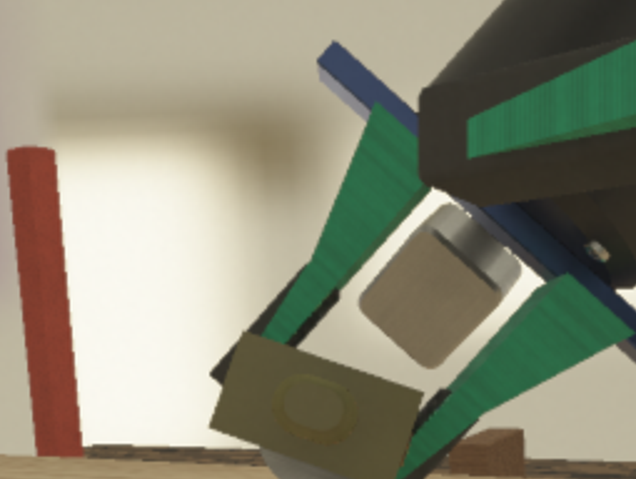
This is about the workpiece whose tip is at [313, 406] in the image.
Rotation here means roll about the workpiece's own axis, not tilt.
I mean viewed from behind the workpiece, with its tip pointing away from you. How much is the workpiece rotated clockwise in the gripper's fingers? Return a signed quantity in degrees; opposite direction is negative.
+23

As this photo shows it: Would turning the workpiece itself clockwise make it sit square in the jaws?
Yes

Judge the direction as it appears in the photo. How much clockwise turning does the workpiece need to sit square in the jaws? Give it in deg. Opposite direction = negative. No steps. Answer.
+23

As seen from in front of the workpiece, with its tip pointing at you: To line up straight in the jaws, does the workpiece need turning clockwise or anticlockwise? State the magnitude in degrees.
Clockwise, 23°
